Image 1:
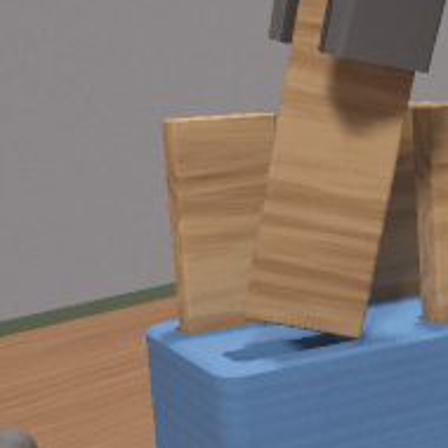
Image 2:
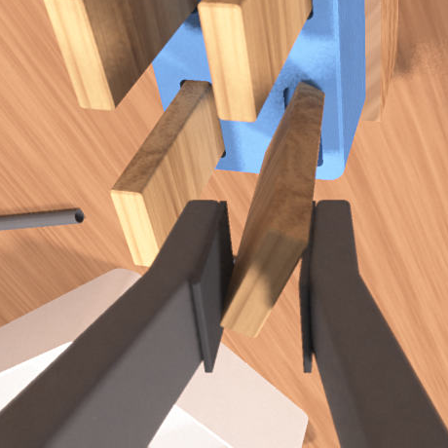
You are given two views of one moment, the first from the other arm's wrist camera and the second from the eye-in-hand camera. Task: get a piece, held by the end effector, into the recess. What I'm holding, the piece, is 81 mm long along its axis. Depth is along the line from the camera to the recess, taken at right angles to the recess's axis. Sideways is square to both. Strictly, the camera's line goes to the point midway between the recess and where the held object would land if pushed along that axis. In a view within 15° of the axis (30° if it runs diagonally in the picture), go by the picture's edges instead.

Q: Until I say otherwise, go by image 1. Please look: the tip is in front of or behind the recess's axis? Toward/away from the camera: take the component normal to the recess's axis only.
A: Behind

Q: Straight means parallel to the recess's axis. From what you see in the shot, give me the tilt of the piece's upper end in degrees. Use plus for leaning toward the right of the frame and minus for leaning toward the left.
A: 14.2°

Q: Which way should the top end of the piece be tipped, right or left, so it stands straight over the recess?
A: It should be tipped left.

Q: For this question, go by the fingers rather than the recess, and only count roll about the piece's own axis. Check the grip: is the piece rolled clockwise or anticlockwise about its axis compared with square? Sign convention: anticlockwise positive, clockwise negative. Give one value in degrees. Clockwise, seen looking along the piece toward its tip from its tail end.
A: -26.9

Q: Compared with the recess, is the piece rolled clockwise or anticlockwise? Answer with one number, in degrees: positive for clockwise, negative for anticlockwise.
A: +26.9

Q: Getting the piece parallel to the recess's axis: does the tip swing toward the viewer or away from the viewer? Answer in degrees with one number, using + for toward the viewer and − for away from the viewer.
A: +4.4

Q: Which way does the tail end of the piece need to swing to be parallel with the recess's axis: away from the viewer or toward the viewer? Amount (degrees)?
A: 4.4° away
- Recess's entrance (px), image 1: x=289, y=346
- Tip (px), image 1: x=302, y=324
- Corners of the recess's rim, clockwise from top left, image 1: x=219, y=353, x=335, y=331, x=358, y=340, x=237, y=363
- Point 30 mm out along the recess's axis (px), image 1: x=280, y=215
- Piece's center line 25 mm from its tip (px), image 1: x=322, y=219
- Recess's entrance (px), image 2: x=303, y=128
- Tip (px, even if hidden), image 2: x=294, y=124
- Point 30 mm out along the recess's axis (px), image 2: x=279, y=190
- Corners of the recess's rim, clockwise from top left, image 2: x=282, y=86, x=318, y=89, x=323, y=167, x=290, y=164
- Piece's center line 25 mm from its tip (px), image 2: x=286, y=161
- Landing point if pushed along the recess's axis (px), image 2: x=297, y=116
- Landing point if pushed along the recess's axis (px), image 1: x=303, y=341
